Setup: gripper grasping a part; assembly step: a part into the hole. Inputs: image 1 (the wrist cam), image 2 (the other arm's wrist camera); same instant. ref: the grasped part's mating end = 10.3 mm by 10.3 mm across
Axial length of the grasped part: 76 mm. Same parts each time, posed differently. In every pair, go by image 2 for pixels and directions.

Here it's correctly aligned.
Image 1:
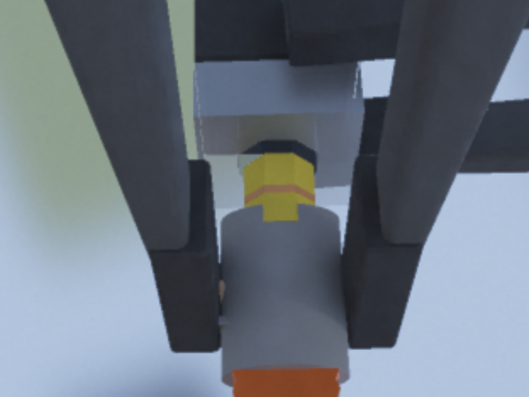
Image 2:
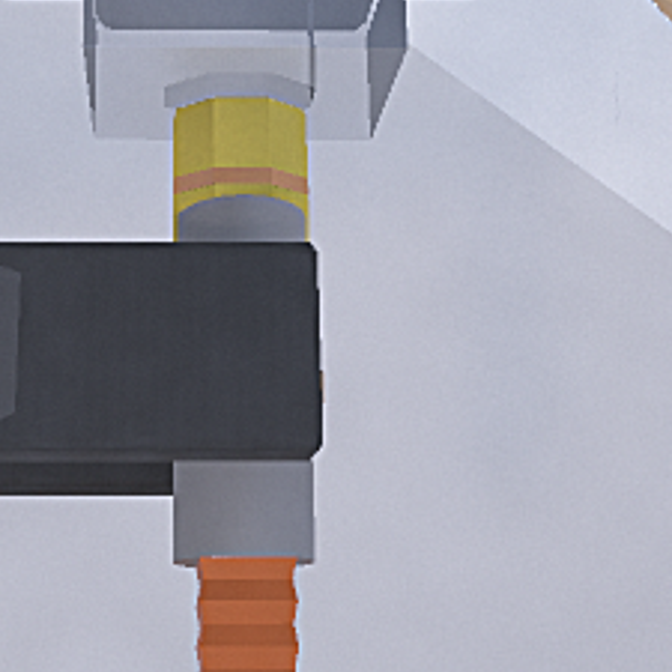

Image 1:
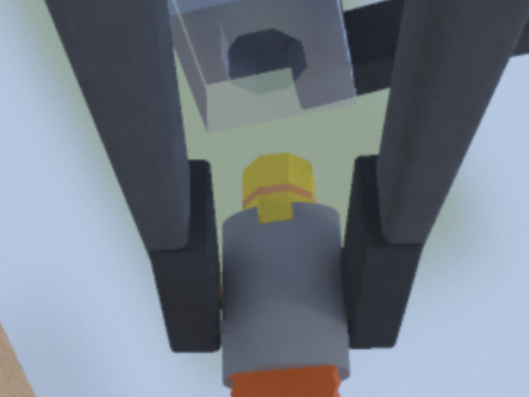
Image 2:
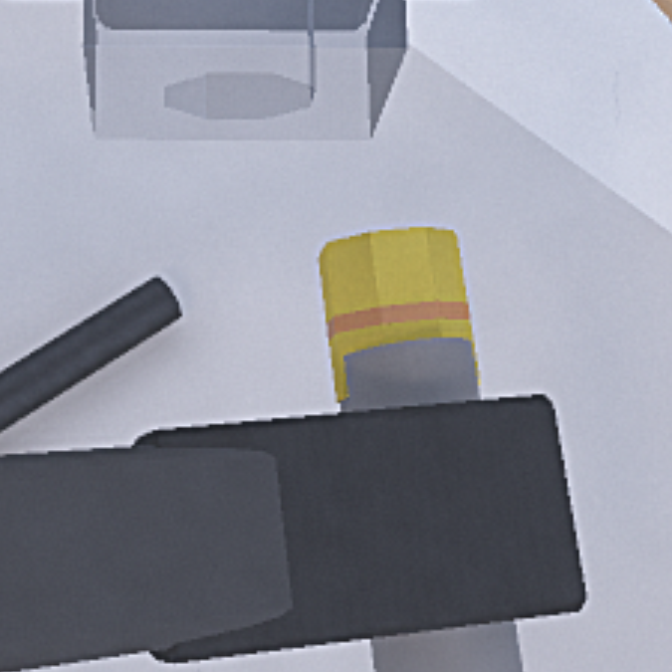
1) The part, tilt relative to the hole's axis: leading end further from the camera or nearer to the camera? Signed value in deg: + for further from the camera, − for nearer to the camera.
-4

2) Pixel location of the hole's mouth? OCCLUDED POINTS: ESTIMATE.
(238, 97)

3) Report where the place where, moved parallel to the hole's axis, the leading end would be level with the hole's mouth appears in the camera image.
(379, 101)

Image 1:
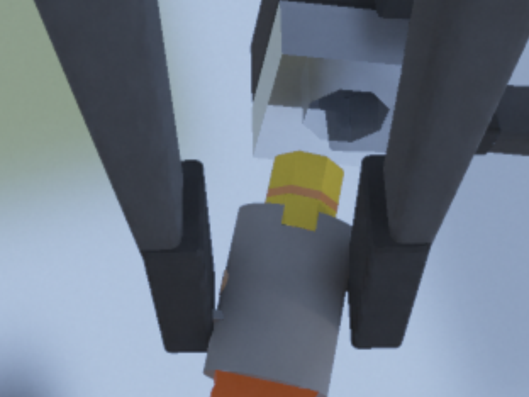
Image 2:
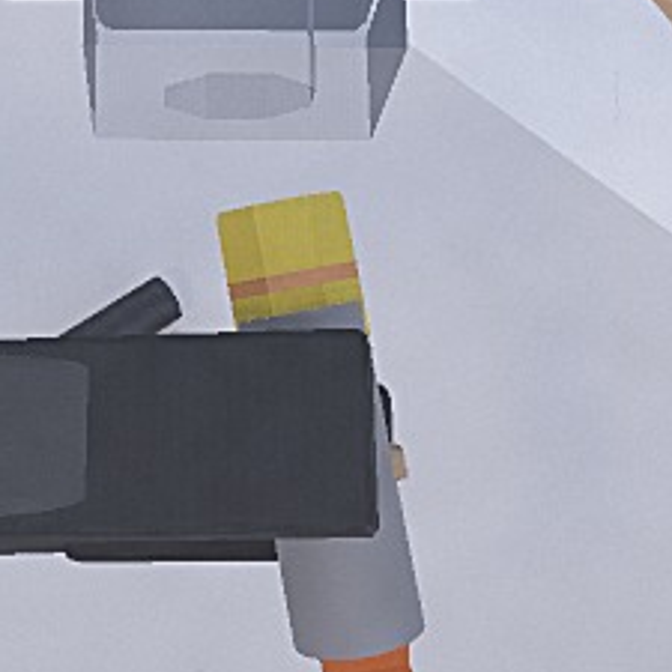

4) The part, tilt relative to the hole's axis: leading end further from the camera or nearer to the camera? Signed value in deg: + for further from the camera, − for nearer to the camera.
-11

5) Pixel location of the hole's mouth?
(238, 97)

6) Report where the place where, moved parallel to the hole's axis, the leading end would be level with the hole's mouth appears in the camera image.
(276, 117)

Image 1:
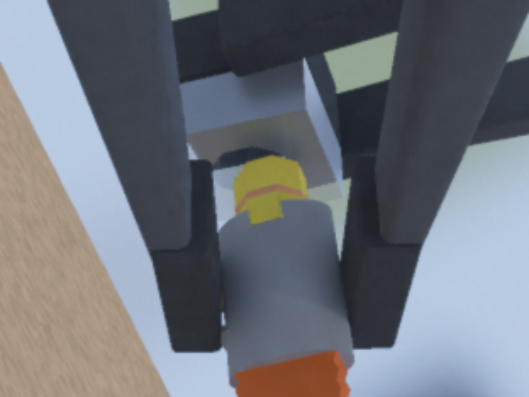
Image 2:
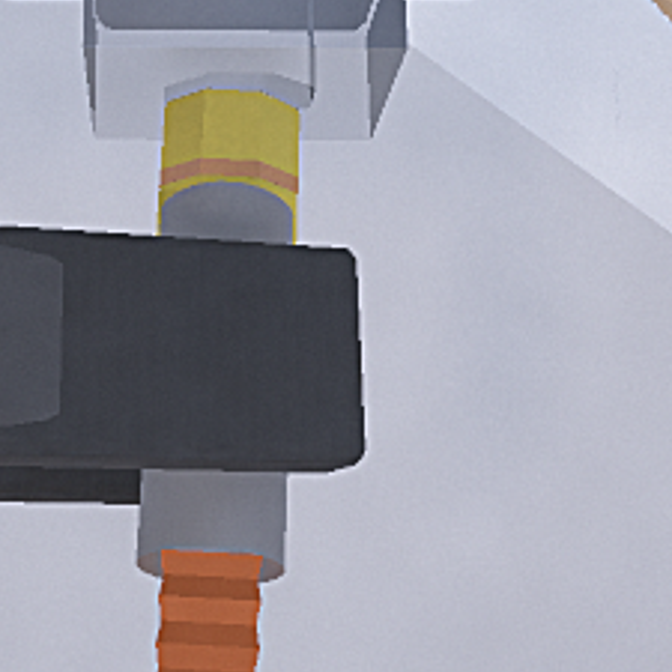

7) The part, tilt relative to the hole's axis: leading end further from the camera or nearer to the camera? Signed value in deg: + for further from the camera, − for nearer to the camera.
5

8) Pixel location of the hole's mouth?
(238, 97)

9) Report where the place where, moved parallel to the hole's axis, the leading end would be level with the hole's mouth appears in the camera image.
(231, 84)

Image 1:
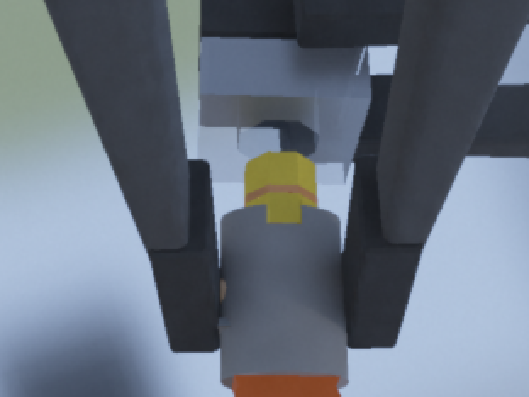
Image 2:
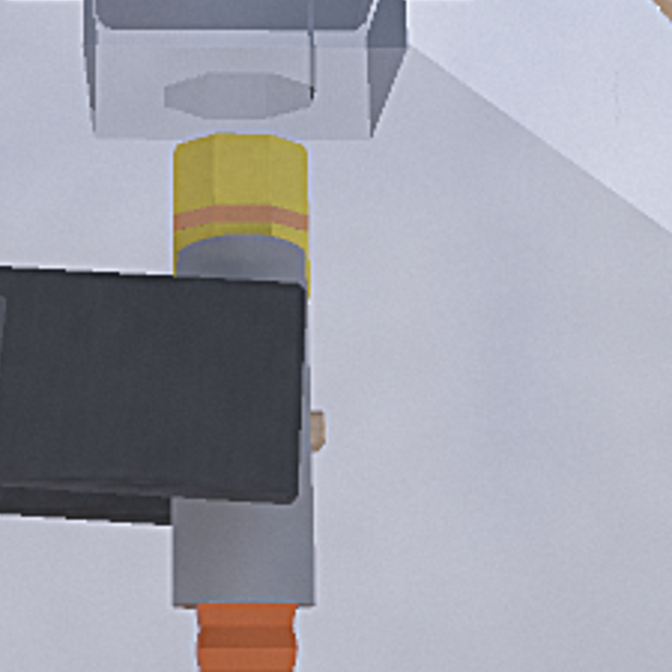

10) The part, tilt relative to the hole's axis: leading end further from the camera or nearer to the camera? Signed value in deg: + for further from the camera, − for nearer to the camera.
0

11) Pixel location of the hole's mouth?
(238, 97)

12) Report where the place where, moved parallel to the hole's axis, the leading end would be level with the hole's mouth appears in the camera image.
(238, 96)
